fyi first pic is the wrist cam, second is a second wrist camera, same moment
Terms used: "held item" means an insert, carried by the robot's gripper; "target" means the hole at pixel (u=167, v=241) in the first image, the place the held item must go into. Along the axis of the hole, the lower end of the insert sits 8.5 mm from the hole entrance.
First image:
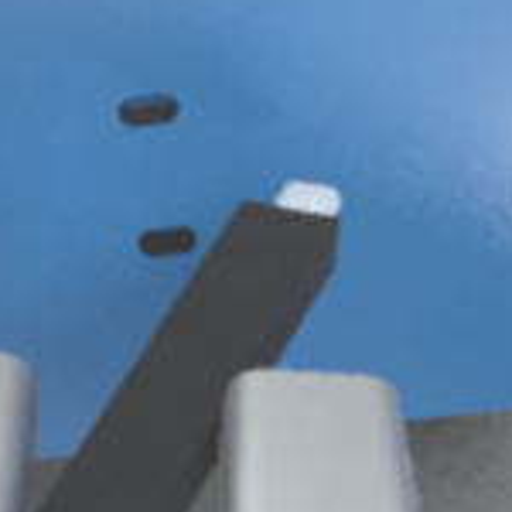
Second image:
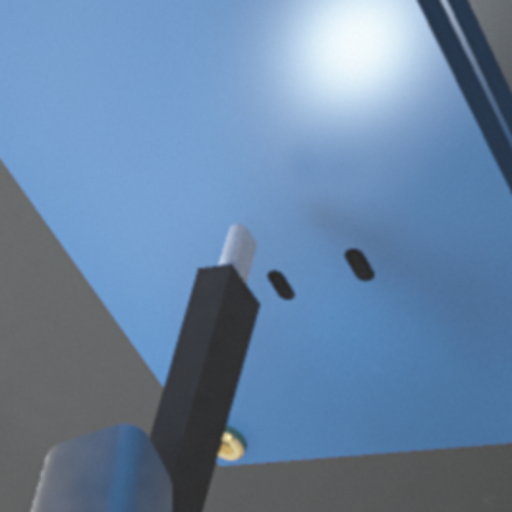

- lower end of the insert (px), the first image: (311, 196)
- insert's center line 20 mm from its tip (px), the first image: (237, 314)
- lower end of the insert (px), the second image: (243, 236)
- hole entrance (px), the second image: (359, 265)
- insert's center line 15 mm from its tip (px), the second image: (212, 348)
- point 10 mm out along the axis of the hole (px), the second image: (332, 316)
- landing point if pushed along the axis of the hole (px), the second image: (272, 196)
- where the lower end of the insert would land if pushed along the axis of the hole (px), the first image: (303, 159)
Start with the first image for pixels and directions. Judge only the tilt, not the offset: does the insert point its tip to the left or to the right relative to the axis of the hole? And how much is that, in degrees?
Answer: 17.9° right
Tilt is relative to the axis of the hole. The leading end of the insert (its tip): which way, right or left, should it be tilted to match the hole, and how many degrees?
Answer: Left, 17.9°
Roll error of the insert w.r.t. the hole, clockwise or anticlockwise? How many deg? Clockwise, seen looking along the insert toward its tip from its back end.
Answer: 11.5° clockwise
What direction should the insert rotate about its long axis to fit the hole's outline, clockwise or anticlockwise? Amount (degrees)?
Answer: 11.5° anticlockwise
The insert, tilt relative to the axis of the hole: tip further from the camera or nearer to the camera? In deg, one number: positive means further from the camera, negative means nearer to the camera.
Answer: -1.1
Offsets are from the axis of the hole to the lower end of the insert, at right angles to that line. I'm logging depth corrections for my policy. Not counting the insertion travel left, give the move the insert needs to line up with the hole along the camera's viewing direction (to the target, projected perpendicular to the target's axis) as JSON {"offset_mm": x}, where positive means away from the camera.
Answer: {"offset_mm": 6.1}
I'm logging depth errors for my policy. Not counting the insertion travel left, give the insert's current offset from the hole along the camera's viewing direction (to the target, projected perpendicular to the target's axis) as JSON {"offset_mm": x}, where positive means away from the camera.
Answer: {"offset_mm": -6.1}
